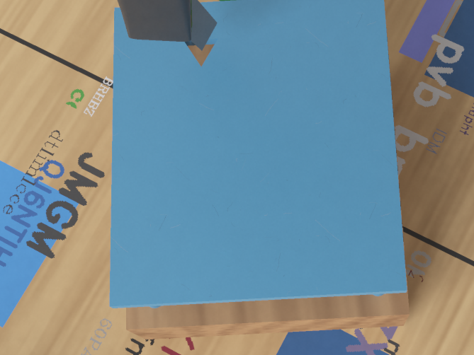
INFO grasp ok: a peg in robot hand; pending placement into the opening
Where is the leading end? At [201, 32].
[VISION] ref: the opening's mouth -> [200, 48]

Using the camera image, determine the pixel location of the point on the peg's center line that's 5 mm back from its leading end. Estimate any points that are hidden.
[196, 27]
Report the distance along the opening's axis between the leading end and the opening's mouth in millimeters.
9.6 mm
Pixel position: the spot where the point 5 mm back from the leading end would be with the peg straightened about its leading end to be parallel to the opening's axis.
[198, 23]
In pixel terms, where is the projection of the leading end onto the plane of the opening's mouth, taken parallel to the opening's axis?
[207, 49]
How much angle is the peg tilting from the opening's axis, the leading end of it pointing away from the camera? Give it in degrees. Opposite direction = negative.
11
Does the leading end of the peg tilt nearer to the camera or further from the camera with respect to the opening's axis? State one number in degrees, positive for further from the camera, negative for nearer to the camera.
11
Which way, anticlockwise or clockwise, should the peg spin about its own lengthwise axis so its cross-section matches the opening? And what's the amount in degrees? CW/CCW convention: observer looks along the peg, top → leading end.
Anticlockwise, 3°
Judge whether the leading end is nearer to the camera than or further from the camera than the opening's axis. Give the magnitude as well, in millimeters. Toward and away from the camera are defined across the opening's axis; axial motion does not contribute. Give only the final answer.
Nearer, 1.0 mm
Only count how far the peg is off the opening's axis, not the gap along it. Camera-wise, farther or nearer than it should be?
Nearer
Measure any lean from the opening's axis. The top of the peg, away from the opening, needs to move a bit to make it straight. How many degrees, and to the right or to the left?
8° to the right
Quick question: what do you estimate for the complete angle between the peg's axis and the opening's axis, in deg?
14°
